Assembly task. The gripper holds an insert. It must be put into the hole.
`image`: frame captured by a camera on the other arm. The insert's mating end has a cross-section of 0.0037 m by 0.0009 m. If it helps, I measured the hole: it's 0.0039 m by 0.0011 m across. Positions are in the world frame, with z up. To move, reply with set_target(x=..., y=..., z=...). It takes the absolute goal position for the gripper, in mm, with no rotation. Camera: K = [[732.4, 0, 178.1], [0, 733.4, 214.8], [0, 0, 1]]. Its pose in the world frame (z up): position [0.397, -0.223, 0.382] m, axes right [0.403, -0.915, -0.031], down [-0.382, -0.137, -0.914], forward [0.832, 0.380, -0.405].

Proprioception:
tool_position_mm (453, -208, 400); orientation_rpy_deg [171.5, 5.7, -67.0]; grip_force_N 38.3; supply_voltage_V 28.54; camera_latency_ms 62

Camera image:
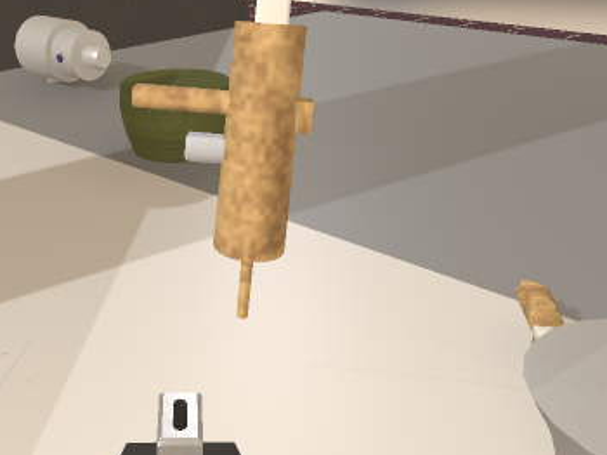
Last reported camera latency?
62 ms
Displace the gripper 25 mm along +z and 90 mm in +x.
set_target(x=543, y=-208, z=425)
